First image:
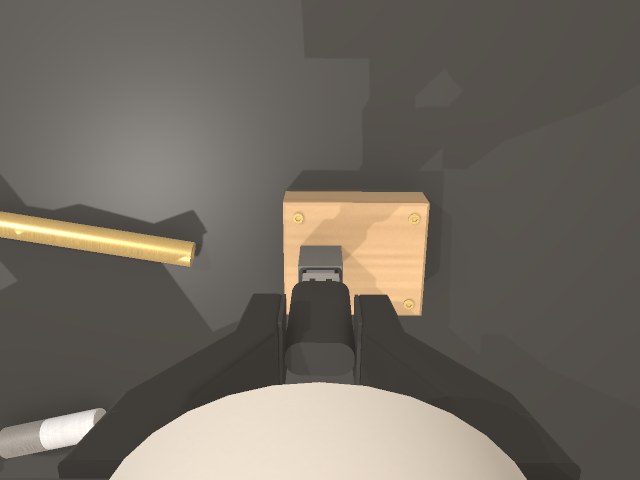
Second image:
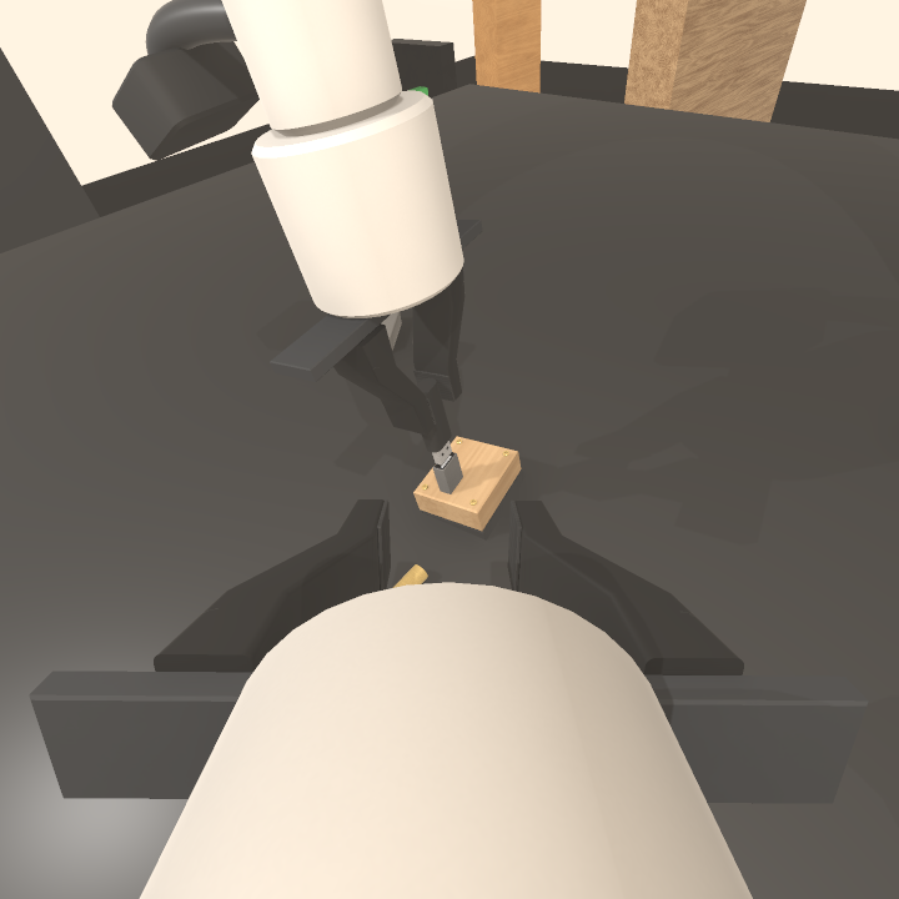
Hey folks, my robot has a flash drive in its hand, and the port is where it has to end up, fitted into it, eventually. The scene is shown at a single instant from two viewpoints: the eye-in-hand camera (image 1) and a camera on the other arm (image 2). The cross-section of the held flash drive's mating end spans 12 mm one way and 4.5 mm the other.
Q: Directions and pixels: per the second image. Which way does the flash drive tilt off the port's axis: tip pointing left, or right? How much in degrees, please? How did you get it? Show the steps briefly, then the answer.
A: Tip at x=443, y=457
30 mm back along its center line: x=431, y=417
If it were straight, that would be at x=431, y=417
The difference has a component of 0.1 px left
At about 1.88 px/mm, that's 0.1 / 1.88 = 0.1 mm
Its back end leans asin(0.1 / 30) = 0° that way
Final answer: 0°

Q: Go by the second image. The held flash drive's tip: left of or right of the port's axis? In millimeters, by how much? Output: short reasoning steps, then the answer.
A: Tip at x=443, y=457, port at x=444, y=460
Gap along the axis ≈ 2.0 mm
Pushed straight in, it lands at x=444, y=459
Its miss has a component of 0.1 px right
Scale that way ≈ 1.74 px/mm
Offset = 0.1 / 1.74 = 0.1 mm
Final answer: 0.1 mm right

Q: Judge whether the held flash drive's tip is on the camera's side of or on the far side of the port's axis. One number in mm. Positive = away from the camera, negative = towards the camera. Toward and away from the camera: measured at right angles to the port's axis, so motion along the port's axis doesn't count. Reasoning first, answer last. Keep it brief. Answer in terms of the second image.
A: The second image: tip at x=443, y=457, port at x=444, y=460
The first image: tip at x=320, y=279, port at x=320, y=276
Let g be the gap along the axis, d the offset away from the second image's camera, and s the offset to the right in the second image
s ≈ 0.1 mm
In the second image it looks 1.5 mm out along the axis: 0.73 g + 0.68 d = 1.5
In the first image it looks 0.8 mm out along the axis: 0.39 g - 0.63 d + 0.67 s = 0.8
Solving: g = 2.0 mm, d = 0.1 mm
Final answer: 0.1
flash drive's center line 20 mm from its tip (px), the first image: x=320, y=306
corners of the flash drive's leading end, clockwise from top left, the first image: x=302, y=272, x=339, y=273, x=338, y=285, x=302, y=285
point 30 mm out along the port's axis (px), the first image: x=320, y=318
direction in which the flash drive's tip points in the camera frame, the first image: [0.01, -0.33, 0.94]
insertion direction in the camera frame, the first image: [0.01, -0.33, 0.94]
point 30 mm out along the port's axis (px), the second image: x=432, y=420
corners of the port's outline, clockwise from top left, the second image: x=446, y=451, x=453, y=453, x=442, y=468, x=435, y=466
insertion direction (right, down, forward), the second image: [0.21, 0.72, 0.67]
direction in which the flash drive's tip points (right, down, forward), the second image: [0.21, 0.71, 0.67]
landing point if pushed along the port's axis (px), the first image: x=320, y=276
